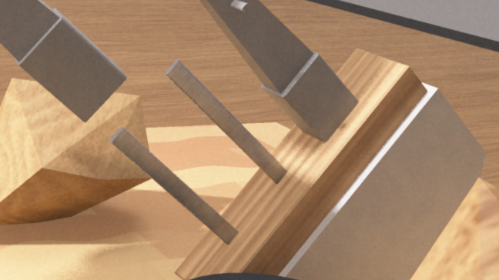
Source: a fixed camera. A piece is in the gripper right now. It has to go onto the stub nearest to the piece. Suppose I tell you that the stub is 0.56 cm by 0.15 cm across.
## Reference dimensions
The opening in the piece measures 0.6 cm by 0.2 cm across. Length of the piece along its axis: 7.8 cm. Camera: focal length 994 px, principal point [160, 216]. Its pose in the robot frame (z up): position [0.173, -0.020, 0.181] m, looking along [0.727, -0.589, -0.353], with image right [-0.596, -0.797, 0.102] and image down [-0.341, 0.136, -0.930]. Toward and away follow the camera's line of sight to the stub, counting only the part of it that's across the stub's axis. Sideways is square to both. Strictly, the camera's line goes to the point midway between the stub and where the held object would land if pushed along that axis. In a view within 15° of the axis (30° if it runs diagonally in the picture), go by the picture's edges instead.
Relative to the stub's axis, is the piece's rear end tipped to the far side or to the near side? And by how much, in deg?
far side, 9°

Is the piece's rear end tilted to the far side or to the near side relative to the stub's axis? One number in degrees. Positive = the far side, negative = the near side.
9

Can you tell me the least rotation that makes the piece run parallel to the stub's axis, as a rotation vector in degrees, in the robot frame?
[-1, -6, 7]

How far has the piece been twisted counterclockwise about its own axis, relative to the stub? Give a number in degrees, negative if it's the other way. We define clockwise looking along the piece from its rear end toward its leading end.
-10

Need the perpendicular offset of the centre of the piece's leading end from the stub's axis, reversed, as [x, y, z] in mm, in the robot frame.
[0.5, 3.5, -4.4]

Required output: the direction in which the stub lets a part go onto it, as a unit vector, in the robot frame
[-0.11, -0.77, -0.63]

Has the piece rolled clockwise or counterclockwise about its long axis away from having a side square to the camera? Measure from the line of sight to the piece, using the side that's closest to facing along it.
clockwise

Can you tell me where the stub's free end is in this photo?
[116, 134]

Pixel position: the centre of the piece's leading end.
[101, 94]

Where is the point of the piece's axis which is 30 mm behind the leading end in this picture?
[20, 21]

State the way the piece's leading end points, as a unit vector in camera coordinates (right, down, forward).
[0.68, 0.58, 0.46]

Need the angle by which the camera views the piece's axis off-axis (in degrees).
70°

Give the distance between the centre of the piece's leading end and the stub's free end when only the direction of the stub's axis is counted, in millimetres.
12 mm

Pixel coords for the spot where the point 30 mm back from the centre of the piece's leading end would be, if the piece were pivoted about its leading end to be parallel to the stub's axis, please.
[26, 25]

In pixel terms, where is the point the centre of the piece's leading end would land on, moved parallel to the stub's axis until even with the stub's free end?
[128, 119]

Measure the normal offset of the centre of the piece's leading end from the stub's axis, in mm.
6 mm
